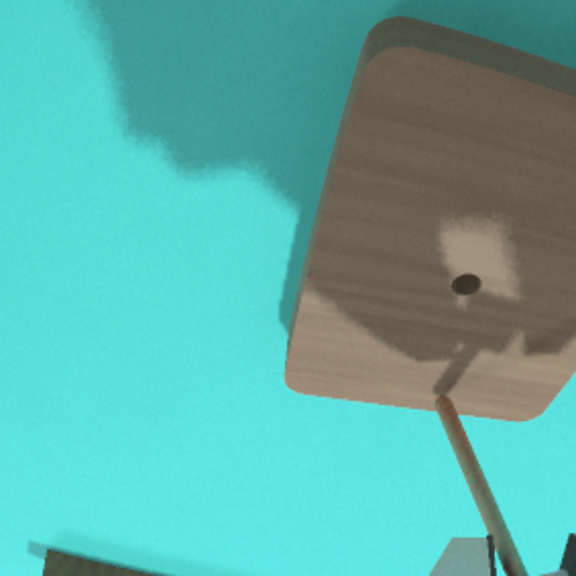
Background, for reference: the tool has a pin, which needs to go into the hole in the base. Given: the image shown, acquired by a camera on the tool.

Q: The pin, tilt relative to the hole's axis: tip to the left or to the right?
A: left
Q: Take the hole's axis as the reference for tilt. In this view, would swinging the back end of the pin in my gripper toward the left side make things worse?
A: No
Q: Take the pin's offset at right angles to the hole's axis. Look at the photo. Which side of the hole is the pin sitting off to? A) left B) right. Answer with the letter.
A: A
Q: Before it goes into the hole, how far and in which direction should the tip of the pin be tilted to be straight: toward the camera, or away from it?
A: 2° away from the camera
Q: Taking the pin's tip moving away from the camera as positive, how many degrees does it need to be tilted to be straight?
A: 2°
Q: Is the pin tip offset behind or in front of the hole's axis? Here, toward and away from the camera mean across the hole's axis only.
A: behind
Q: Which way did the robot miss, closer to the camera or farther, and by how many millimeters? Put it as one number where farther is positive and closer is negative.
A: +34 mm
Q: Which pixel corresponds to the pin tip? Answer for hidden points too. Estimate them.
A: (440, 397)
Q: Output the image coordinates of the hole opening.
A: (466, 285)
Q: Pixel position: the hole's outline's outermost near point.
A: (465, 274)
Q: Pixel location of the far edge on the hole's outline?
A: (467, 295)
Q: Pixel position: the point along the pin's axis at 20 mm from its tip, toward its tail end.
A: (470, 468)
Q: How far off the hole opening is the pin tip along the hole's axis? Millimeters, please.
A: 1 mm
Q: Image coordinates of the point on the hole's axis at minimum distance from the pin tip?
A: (467, 289)
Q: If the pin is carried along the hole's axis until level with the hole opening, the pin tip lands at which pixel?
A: (440, 393)
